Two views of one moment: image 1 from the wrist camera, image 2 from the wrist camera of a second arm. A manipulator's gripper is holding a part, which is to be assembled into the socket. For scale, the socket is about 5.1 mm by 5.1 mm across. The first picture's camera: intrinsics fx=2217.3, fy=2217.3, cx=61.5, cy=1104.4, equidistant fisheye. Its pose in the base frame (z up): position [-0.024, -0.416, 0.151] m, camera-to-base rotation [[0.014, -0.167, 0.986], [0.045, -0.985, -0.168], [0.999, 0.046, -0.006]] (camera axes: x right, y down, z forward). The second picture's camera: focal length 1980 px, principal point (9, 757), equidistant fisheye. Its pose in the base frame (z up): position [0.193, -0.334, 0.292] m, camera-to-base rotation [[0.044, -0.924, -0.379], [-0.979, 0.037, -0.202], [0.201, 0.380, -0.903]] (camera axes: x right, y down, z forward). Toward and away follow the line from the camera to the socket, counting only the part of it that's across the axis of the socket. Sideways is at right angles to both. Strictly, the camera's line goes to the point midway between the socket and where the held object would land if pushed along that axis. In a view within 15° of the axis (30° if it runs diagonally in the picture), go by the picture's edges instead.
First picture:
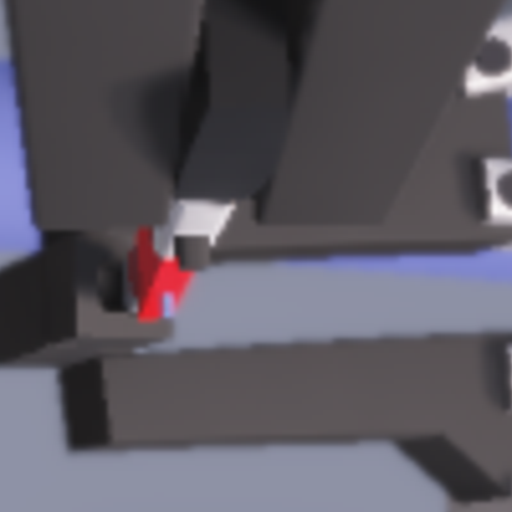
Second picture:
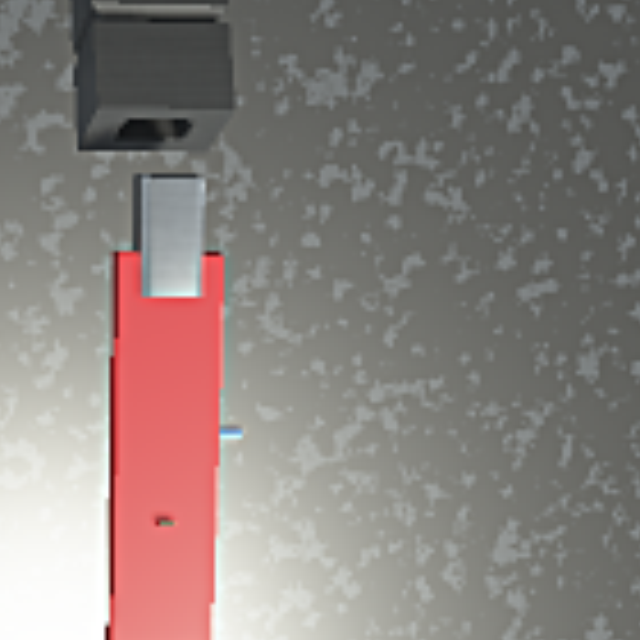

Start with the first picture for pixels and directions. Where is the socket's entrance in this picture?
(124, 285)

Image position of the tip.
(149, 287)

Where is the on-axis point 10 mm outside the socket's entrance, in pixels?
(170, 267)

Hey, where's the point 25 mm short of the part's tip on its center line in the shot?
(169, 237)

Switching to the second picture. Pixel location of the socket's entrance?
(154, 130)

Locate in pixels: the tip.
(169, 175)

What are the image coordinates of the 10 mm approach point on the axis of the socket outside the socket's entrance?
(162, 261)

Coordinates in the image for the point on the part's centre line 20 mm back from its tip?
(163, 445)

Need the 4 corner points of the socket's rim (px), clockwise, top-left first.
(126, 119), (195, 120), (182, 141), (114, 141)

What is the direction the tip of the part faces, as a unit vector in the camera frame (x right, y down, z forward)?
[0.00, -0.94, -0.35]

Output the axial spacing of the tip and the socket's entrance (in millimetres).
3.7

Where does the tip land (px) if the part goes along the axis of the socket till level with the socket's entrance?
(166, 127)

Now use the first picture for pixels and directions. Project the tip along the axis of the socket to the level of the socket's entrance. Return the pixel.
(132, 293)

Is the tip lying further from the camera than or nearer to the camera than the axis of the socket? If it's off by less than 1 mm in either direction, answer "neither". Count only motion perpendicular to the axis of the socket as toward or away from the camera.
neither

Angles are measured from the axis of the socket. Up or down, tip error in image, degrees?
Down 8°

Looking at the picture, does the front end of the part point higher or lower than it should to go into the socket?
lower

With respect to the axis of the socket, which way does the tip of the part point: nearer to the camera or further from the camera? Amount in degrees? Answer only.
20 deg further

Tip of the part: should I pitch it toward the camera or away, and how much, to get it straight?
Toward, 20°
